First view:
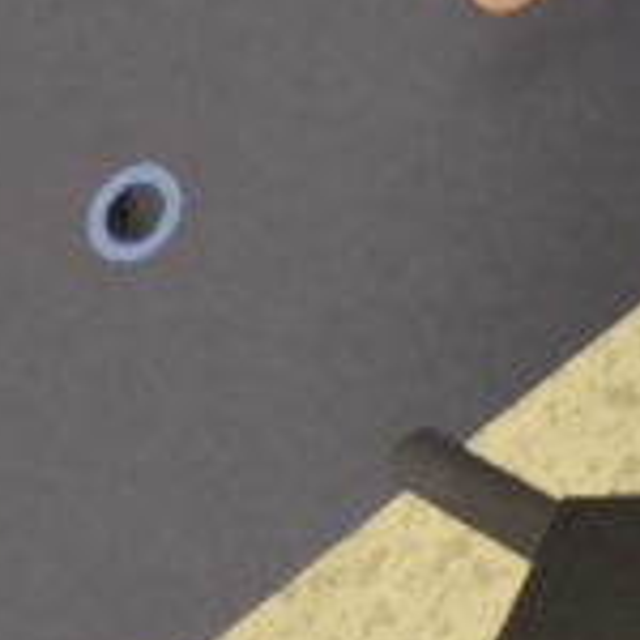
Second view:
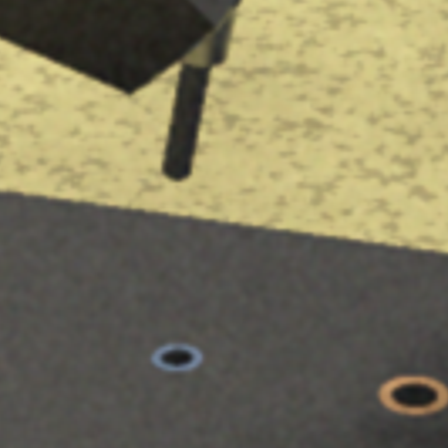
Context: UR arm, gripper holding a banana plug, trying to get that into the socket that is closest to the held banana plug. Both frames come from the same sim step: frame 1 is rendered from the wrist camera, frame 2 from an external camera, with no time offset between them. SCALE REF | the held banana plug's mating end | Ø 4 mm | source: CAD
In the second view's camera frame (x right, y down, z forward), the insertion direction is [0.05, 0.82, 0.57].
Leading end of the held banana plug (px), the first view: x=408, y=453
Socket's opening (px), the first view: x=134, y=213
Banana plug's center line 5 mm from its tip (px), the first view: x=473, y=490
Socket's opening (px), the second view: x=177, y=357
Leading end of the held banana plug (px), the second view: x=175, y=176
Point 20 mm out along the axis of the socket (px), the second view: x=175, y=228
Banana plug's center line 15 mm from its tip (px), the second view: x=194, y=73
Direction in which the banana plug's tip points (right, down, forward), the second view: [-0.12, 0.80, 0.59]
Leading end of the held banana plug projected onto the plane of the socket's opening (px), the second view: x=177, y=357
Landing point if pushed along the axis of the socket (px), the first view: x=135, y=211
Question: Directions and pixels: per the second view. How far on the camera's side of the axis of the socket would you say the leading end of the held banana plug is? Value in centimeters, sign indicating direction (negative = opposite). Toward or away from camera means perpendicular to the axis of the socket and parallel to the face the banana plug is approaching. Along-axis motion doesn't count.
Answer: -0.01
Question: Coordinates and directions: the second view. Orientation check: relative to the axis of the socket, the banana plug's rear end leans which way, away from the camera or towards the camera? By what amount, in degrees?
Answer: Towards, 1 degree
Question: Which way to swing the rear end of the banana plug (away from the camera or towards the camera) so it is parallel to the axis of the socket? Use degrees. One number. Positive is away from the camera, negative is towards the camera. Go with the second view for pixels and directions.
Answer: +1
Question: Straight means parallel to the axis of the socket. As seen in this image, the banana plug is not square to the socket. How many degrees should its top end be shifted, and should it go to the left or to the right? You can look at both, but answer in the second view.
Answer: 10 degrees, to the left
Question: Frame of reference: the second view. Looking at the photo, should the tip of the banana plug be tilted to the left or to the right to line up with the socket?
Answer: To the right.
